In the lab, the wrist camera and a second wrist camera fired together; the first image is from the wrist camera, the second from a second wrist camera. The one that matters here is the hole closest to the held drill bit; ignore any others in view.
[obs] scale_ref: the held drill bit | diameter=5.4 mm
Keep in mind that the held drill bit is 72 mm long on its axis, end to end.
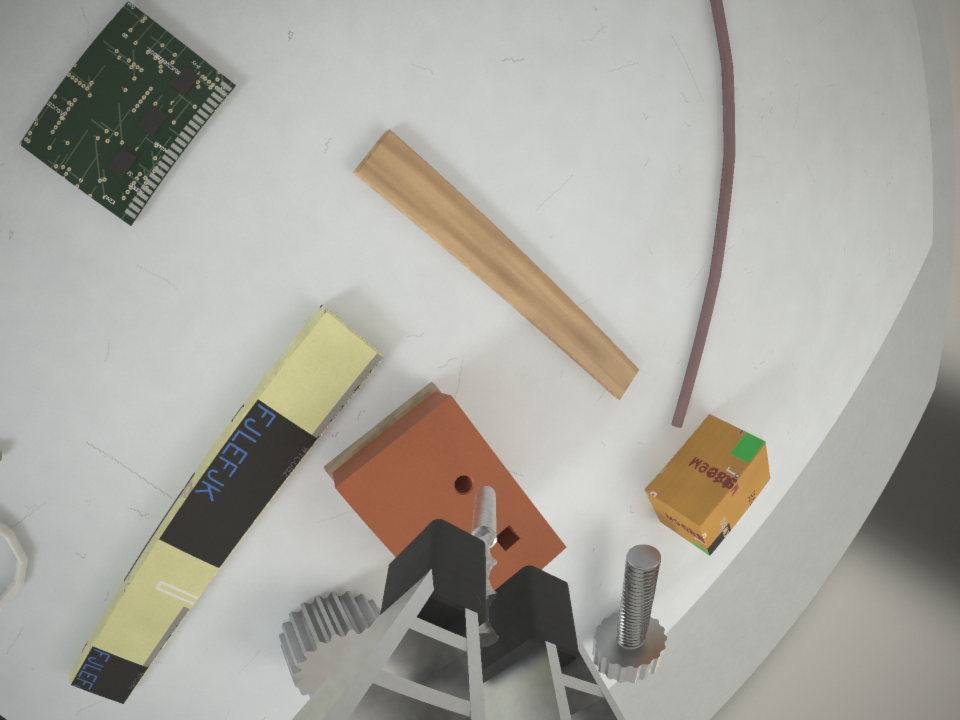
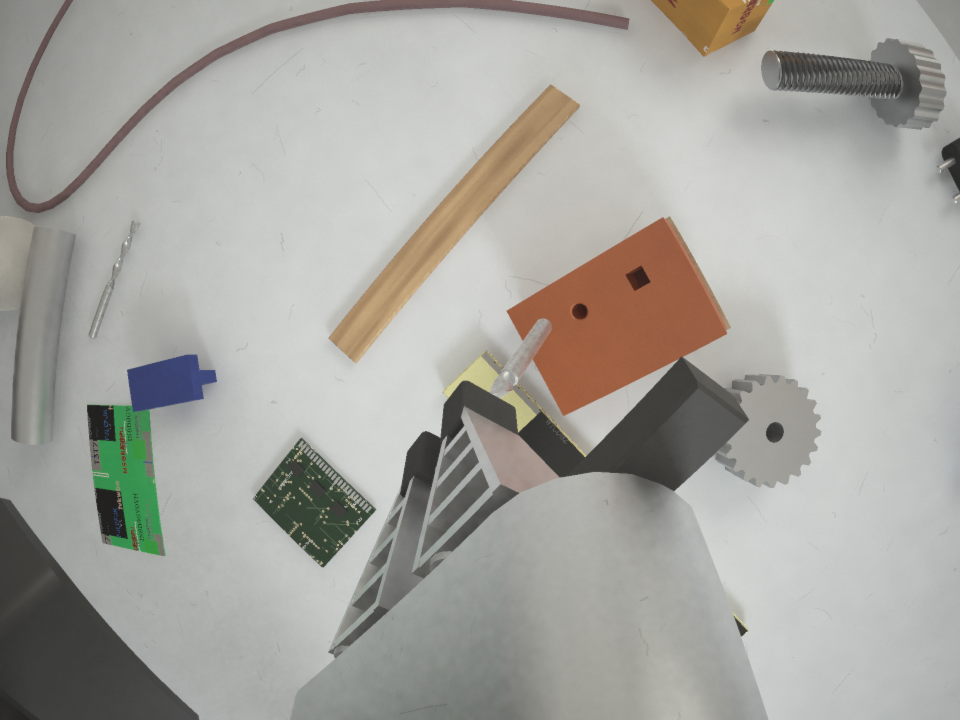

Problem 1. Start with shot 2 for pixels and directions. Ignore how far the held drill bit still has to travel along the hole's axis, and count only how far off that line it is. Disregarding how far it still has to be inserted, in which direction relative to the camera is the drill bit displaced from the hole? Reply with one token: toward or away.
away

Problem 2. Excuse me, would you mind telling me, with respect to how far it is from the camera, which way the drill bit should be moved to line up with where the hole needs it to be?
Nearer the camera

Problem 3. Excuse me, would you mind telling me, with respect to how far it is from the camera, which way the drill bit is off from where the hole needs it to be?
Too far from the camera

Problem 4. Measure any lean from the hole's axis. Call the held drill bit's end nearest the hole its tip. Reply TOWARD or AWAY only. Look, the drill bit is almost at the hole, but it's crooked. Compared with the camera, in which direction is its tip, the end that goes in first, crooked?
TOWARD

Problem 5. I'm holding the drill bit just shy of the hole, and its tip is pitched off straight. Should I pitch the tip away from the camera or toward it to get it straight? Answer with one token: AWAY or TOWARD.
AWAY

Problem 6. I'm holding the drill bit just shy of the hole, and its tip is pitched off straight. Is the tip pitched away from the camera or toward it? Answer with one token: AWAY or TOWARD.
TOWARD

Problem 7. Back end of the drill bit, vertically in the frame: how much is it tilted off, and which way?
18°, down

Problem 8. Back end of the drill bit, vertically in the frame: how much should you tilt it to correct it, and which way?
18°, up

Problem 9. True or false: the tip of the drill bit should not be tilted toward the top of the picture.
True
